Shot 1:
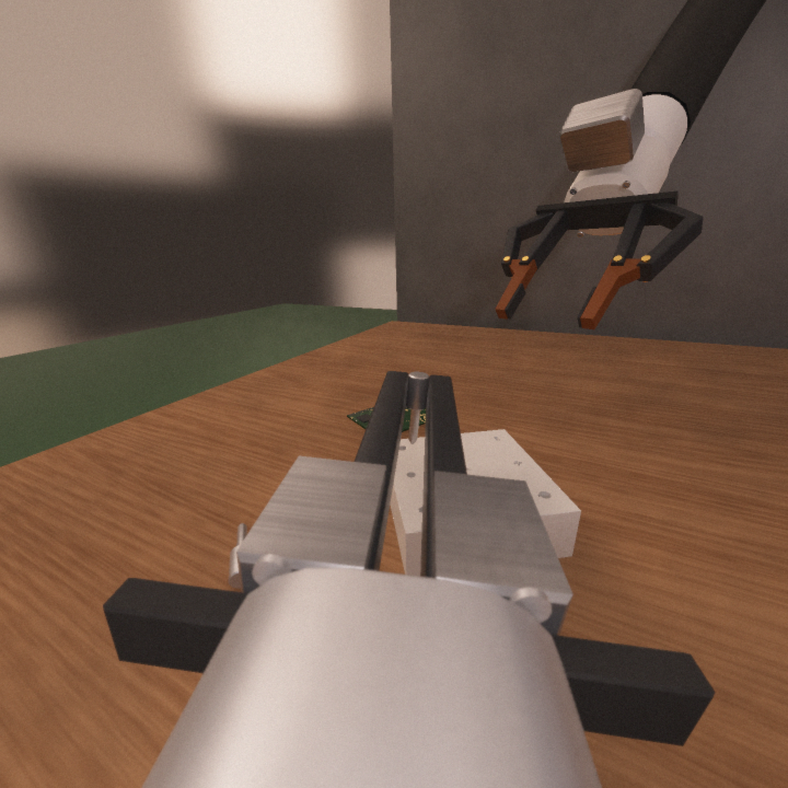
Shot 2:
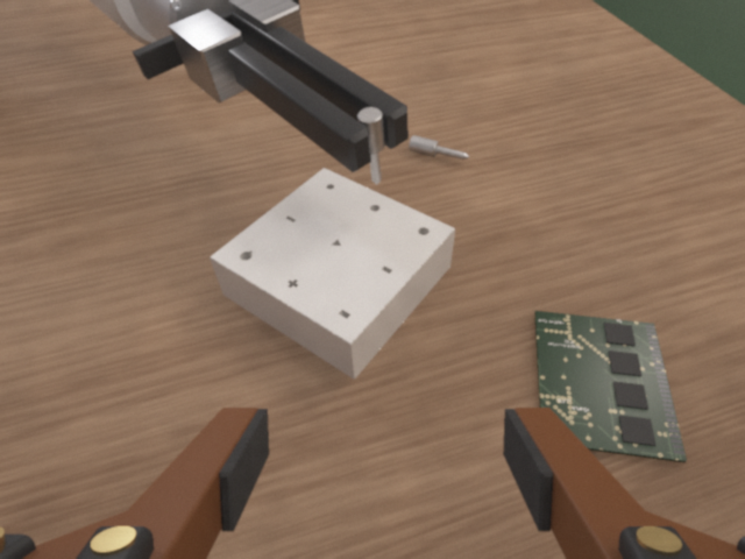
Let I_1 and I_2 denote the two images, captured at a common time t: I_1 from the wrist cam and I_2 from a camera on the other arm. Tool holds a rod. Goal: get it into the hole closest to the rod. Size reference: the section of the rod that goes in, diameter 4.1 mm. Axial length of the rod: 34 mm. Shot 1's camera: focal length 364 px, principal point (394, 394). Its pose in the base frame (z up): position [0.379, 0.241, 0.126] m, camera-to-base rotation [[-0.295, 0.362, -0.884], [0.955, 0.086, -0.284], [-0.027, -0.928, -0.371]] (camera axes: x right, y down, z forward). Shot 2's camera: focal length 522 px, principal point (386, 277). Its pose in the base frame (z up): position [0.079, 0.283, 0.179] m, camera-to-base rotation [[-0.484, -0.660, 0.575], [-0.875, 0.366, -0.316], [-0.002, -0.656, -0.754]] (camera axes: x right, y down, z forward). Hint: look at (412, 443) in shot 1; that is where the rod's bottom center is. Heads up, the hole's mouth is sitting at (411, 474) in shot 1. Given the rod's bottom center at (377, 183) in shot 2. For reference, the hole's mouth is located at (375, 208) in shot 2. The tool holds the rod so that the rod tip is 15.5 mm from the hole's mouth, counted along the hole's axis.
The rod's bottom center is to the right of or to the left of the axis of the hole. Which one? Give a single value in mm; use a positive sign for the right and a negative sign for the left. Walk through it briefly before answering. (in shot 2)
Bottom at (377, 183), hole at (375, 208)
Gap along the axis ≈ 15.5 mm
Pushed straight in, it lands at (377, 211)
Its miss has a component of 2.5 px to the right
Scale that way ≈ 2.25 px/mm
Offset = 2.5 / 2.25 = 1.1 mm
Answer: 1.1
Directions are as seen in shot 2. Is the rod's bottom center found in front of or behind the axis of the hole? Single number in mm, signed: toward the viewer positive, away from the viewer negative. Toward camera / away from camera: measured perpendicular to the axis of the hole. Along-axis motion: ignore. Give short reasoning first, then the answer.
Shot 2: bottom at (377, 183), hole at (375, 208)
Shot 1: bottom at (412, 443), hole at (411, 474)
Let g be the gap along the axis, d the offset away from shot 2's camera, and s the offset to the right in shot 2
s ≈ 1.1 mm
In shot 2 it looks 10.2 mm out along the axis: 0.75 g + 0.66 d = 10.2
In shot 1 it looks 14.1 mm out along the axis: 0.83 g - 0.42 d + 0.38 s = 14.1
Solving: g = 15.4 mm, d = -2.1 mm
Answer: 2.1
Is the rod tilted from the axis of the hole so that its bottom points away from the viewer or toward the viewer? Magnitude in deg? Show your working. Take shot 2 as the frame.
If it were straight, the rod would be seen about 51° from end-on
It's seen about 47° from end-on
Its top leans 51 - 47 = 4° toward the viewer, so its bottom points away from the viewer
Answer: away, 4 deg
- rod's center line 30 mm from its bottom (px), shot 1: (418, 384)
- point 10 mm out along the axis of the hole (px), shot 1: (411, 456)
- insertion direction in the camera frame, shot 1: [0.03, 0.93, 0.37]
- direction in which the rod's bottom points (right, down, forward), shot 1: [-0.07, 0.93, 0.36]
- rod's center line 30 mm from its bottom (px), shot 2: (370, 123)
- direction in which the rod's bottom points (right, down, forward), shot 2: [0.06, 0.60, 0.80]
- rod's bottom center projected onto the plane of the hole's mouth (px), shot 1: (412, 471)
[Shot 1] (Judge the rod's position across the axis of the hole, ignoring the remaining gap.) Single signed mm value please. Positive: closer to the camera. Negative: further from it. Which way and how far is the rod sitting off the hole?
-2.4
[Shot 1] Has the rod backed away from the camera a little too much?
Yes
